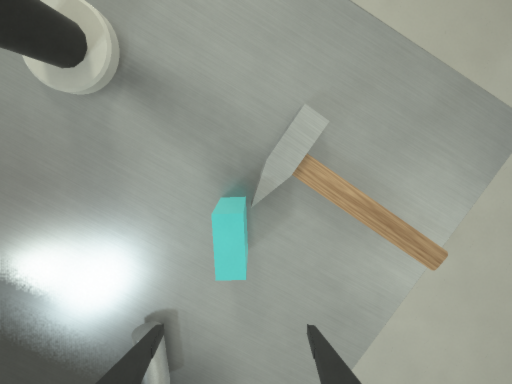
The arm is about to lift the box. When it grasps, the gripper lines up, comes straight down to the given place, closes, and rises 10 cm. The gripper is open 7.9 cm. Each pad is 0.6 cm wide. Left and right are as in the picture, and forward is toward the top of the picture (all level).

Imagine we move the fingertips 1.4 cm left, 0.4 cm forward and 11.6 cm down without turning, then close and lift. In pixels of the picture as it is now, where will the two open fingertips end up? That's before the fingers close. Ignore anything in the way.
[187, 244] and [271, 245]

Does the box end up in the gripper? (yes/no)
yes
